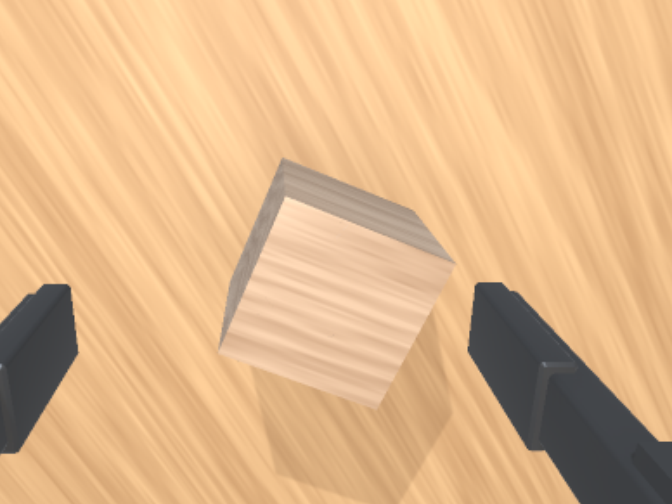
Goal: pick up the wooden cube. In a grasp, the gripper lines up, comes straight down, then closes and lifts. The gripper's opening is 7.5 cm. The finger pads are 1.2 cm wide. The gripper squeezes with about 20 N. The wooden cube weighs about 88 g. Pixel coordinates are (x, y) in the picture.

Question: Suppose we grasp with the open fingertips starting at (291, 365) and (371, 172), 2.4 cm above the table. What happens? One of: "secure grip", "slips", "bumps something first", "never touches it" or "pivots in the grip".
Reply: secure grip
